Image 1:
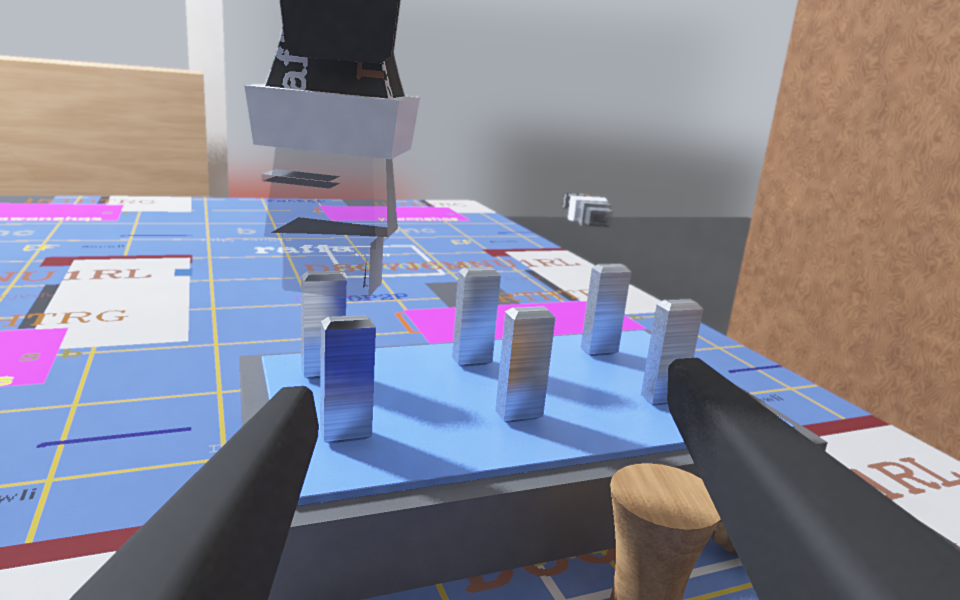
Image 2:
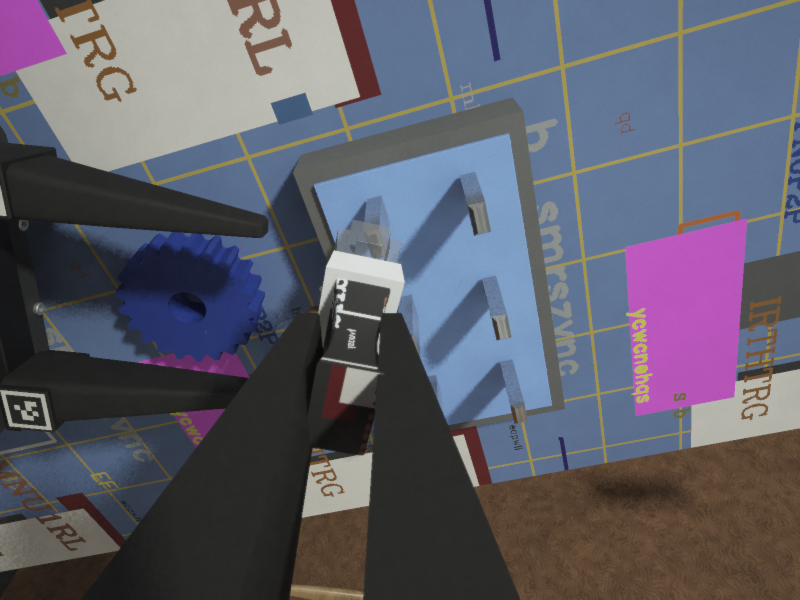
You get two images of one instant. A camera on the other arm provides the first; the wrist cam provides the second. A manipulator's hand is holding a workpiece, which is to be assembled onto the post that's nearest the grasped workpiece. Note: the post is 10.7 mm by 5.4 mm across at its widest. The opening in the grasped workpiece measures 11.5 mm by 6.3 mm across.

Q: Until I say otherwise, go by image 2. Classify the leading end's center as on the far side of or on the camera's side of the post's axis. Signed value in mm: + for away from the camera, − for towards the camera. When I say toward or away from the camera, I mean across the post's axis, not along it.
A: -2.6

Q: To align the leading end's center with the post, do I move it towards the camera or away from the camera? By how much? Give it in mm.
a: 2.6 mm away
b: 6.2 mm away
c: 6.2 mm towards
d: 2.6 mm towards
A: a

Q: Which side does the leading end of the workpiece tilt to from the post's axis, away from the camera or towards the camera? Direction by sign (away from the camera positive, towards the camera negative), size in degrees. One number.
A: 0

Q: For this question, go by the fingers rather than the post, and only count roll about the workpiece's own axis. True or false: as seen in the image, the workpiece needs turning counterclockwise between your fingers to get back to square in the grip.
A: True

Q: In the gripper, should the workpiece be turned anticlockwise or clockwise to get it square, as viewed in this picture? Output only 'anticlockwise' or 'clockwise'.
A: anticlockwise

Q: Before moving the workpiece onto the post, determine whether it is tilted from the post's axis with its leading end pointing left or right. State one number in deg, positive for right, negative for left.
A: 1

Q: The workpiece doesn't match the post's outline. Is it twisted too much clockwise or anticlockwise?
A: clockwise

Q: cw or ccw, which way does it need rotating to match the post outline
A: ccw
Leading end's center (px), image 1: (333, 286)
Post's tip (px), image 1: (348, 318)
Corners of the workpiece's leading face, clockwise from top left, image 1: (281, 290), (303, 273), (382, 283), (367, 301)
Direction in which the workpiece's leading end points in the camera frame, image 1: [-0.09, 0.94, 0.33]
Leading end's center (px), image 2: (366, 248)
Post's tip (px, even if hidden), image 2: (375, 245)
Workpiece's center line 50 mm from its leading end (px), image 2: (350, 352)
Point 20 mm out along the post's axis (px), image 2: (373, 277)
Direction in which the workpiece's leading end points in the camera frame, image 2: [0.02, -0.55, 0.84]
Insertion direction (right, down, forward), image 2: [0.00, -0.54, 0.84]
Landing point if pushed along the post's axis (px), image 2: (367, 237)
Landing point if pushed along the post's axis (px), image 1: (333, 321)
